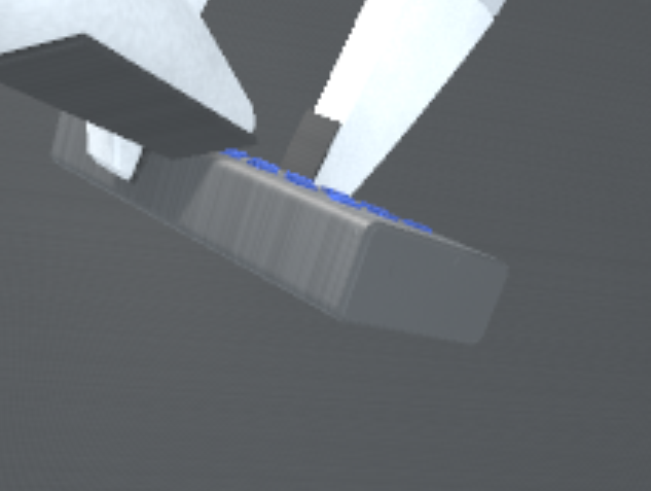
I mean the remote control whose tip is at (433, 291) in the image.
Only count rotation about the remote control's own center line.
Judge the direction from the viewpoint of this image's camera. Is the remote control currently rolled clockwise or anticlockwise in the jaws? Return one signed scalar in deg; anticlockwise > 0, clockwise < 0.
9.3
